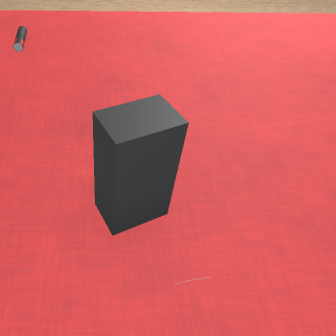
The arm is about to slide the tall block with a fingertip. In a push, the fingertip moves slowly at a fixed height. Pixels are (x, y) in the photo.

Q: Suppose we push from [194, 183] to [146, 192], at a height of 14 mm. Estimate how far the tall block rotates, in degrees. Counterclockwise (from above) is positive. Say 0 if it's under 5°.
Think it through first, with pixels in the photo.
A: In the photo, it goes mostly left.
The center of mass is at [134, 169]. Projected to the push's height, it's at [132, 194].
The push's line passes through the center of mass.
Pushing left, through the center of mass, slides it with almost no turn.
Answer: 0
